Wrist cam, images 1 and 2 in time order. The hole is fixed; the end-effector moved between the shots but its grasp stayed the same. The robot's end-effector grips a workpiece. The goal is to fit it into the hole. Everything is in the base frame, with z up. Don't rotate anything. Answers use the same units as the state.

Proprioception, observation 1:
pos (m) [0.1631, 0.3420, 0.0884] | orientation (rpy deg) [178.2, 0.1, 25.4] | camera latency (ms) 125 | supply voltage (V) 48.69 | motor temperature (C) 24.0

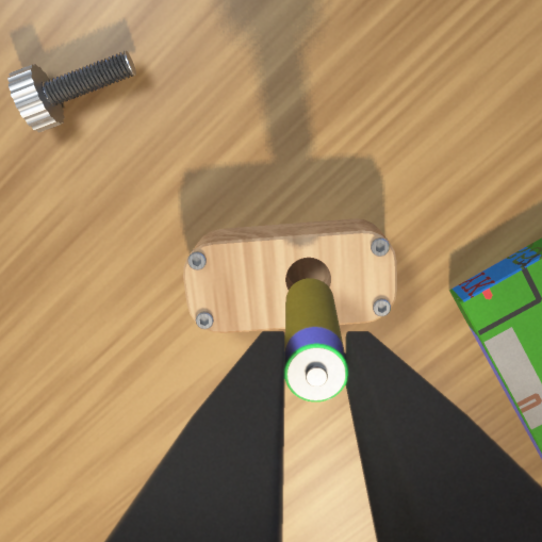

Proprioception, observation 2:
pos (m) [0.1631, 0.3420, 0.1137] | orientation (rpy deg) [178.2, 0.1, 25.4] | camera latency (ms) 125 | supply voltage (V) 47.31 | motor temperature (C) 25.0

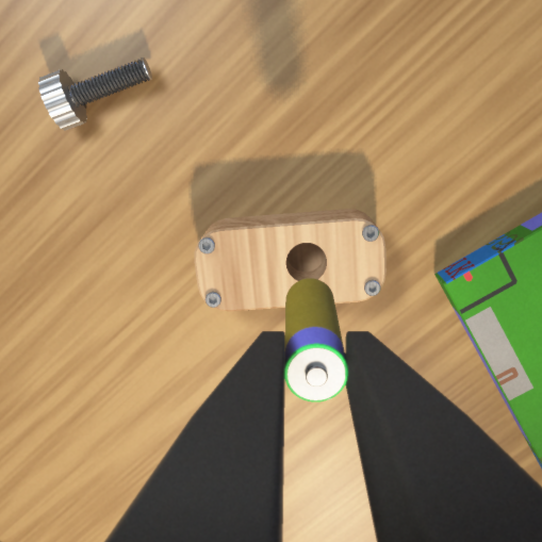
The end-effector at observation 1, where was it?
[0.1631, 0.3420, 0.0884]

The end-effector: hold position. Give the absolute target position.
[0.1631, 0.3420, 0.1137]

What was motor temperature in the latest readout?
25.0 C
